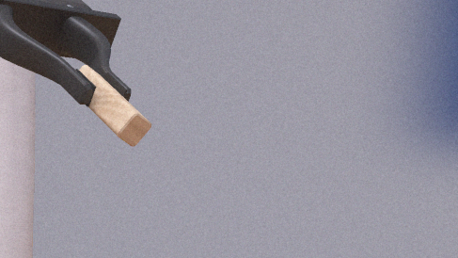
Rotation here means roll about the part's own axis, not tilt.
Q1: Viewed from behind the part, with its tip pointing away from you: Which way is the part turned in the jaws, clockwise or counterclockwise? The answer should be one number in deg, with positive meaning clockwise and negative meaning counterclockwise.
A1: -25

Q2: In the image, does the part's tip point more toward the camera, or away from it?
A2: toward

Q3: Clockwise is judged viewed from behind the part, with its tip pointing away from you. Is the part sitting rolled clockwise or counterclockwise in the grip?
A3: counterclockwise

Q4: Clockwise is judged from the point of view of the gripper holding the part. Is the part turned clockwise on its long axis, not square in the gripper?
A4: no
